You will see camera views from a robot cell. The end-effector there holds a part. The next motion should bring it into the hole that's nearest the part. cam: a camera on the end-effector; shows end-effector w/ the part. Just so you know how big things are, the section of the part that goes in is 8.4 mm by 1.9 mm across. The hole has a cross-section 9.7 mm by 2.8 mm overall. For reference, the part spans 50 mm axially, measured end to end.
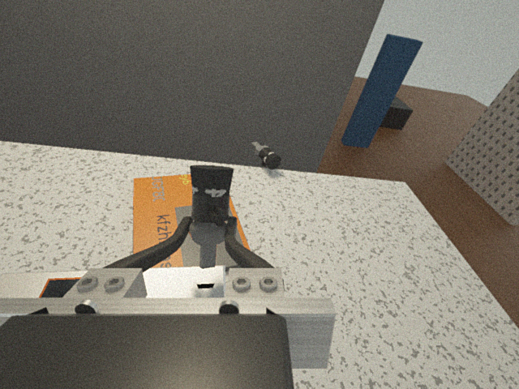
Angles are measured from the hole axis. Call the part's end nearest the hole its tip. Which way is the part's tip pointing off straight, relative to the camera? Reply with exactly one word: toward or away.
toward
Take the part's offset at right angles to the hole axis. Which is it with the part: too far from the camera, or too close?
Too far from the camera, 2.3 mm.
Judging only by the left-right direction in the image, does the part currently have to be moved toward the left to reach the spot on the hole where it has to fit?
Yes
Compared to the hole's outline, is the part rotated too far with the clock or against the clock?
against
